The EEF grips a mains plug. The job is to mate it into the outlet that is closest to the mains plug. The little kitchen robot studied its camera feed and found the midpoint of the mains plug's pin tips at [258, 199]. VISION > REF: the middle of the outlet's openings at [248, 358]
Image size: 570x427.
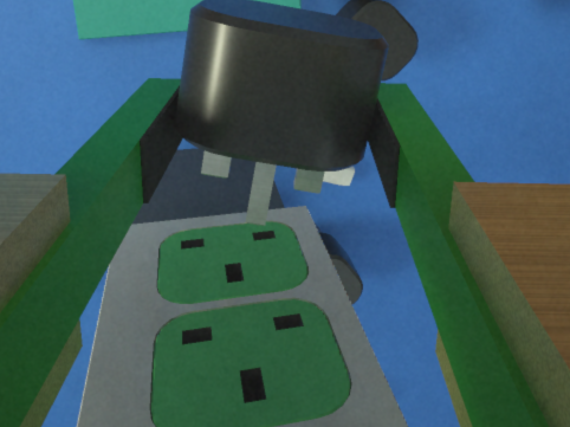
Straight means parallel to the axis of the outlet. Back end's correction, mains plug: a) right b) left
b

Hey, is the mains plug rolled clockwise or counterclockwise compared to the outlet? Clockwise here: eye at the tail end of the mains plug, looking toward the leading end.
clockwise

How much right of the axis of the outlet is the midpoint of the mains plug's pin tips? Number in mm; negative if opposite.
3.1

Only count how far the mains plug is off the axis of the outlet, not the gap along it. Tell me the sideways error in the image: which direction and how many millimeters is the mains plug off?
Right, 3.1 mm

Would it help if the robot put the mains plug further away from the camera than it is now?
No

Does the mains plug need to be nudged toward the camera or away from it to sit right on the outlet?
Toward it

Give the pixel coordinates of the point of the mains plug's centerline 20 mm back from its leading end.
[274, 114]

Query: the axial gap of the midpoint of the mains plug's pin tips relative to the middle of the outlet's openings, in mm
35.3

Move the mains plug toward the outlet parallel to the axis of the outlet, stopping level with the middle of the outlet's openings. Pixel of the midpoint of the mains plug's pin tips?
[261, 333]
